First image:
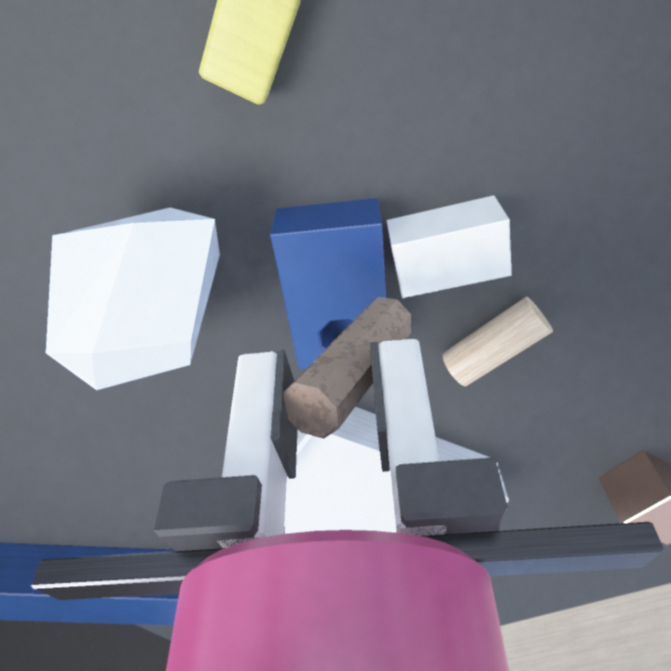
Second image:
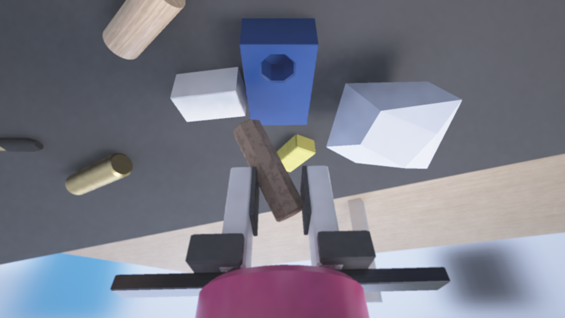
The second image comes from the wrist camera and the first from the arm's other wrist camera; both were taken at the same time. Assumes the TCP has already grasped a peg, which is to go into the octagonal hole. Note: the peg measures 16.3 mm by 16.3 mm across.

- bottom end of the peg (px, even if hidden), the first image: (389, 318)
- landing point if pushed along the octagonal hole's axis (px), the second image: (247, 100)
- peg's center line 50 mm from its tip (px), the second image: (285, 203)
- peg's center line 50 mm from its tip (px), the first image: (319, 399)
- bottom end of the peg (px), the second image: (246, 127)
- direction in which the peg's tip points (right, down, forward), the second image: [-0.46, -0.84, 0.30]
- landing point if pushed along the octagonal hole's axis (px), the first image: (384, 285)

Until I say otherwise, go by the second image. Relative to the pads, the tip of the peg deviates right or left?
left
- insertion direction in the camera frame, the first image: [0.00, -0.62, 0.79]

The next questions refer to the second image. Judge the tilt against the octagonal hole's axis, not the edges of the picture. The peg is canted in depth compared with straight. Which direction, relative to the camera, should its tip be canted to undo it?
Away from the camera

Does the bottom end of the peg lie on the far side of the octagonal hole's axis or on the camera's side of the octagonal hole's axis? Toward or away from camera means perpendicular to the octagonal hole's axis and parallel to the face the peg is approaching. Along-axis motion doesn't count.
far side

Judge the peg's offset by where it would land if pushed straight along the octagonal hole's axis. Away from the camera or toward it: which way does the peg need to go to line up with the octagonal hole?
toward
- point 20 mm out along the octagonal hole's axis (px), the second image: (278, 96)
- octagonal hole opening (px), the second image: (277, 69)
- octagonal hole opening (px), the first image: (342, 338)

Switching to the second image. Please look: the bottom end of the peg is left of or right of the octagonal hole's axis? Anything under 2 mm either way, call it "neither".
left

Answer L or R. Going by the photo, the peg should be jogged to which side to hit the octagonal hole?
R
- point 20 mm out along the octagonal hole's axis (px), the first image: (342, 371)
